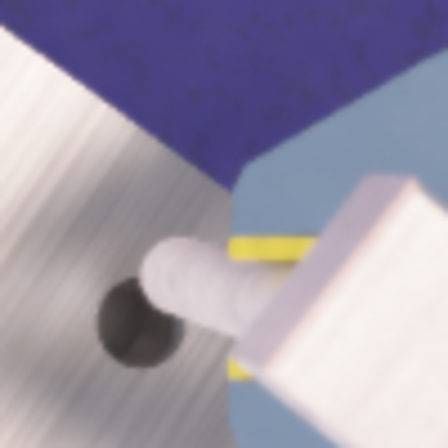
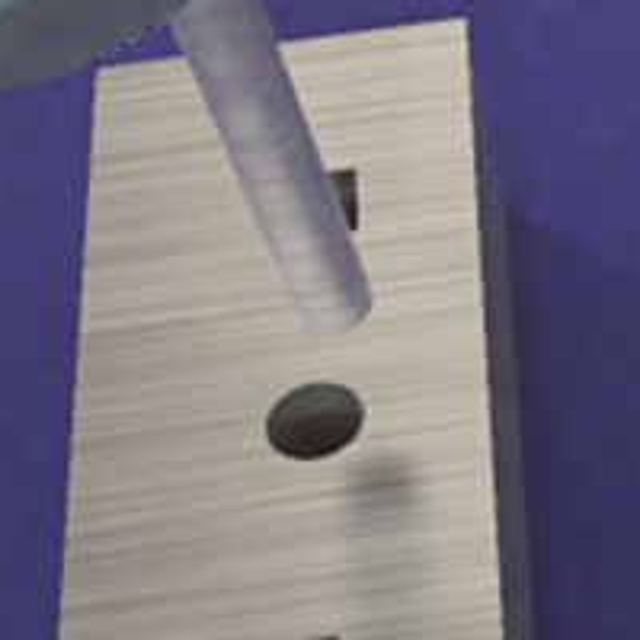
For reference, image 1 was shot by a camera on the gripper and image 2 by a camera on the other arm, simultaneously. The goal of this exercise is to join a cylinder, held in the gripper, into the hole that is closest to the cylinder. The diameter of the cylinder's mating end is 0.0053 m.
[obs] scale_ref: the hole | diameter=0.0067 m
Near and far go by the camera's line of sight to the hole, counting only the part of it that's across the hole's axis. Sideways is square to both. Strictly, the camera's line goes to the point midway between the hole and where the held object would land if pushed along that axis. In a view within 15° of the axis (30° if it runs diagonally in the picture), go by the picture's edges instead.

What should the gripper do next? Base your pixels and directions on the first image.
Tilt the cylinder's tail end 4 deg up in the image, pivoting on its tip. Move the cylinder 3 mm down in the image. Then guide it straight in.

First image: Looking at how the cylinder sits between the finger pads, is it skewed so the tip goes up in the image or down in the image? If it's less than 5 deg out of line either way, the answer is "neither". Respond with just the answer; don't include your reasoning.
neither

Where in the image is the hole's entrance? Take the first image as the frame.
(141, 322)

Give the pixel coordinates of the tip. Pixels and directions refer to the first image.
(177, 275)

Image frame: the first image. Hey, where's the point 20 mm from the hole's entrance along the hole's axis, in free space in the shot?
(208, 325)

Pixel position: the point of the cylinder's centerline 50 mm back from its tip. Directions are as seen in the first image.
(382, 334)

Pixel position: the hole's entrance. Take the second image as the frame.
(314, 420)

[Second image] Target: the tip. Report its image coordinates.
(335, 307)

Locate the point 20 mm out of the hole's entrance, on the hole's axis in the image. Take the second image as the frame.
(255, 220)

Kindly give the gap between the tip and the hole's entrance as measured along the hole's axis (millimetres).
9 mm

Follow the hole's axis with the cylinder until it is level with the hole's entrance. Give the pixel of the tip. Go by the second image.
(360, 396)

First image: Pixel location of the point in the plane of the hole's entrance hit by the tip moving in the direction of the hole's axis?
(148, 276)
